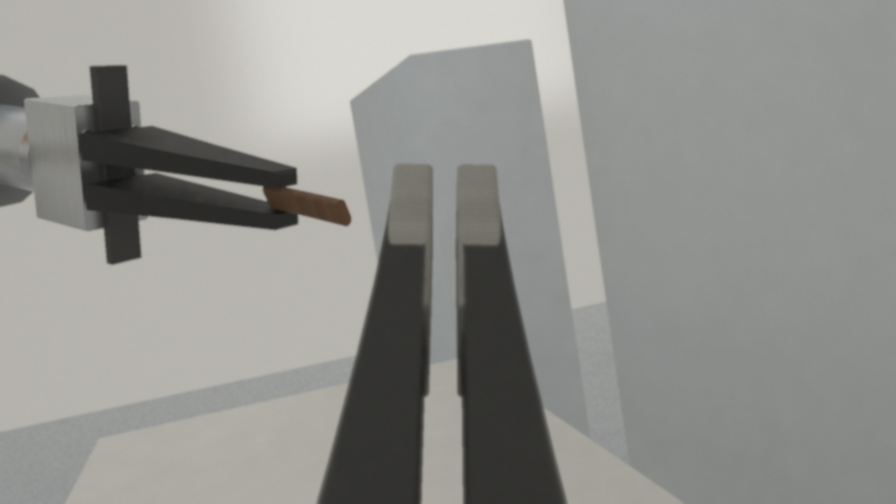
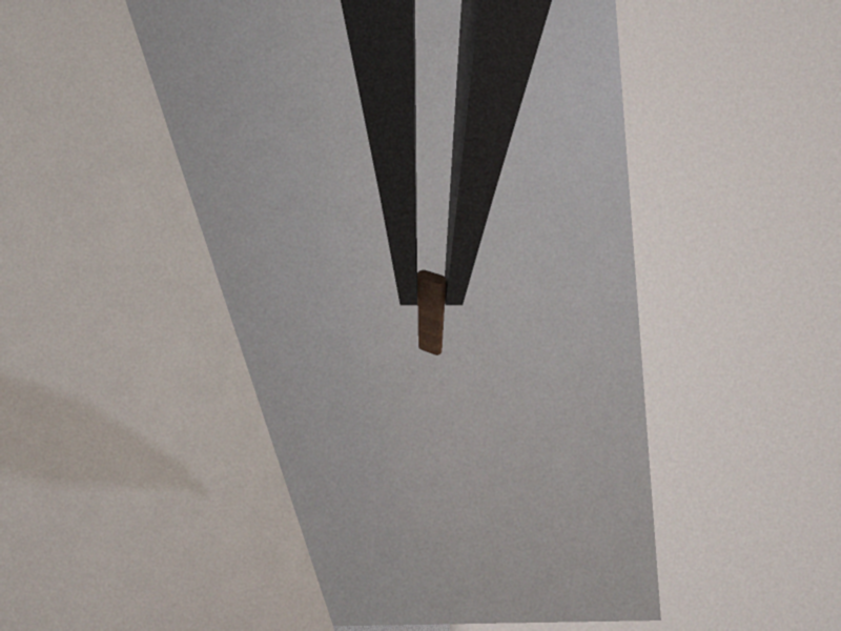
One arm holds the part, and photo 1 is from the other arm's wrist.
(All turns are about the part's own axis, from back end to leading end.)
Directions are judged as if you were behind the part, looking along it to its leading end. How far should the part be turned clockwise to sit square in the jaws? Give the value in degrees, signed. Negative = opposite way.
-25
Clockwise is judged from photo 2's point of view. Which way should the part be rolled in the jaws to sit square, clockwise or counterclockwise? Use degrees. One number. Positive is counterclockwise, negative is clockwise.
25
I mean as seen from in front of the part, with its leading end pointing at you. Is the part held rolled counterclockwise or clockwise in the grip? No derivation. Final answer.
counterclockwise
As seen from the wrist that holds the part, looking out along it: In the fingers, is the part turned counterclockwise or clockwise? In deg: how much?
25 degrees clockwise
